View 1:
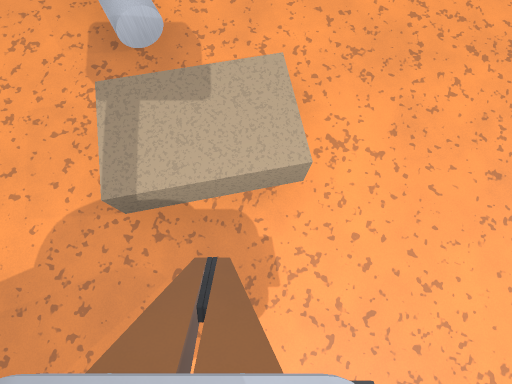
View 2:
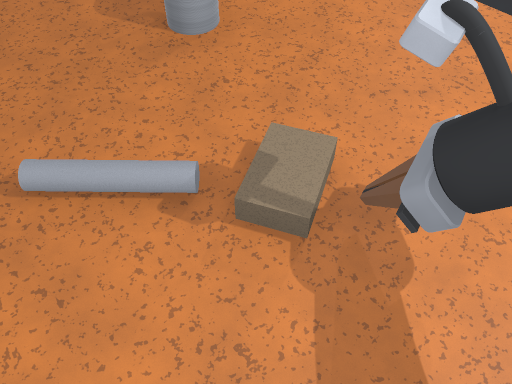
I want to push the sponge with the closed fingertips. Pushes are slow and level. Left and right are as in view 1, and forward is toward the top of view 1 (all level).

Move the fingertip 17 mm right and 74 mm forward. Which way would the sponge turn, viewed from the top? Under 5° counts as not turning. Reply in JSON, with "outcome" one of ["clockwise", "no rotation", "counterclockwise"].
{"outcome": "counterclockwise"}
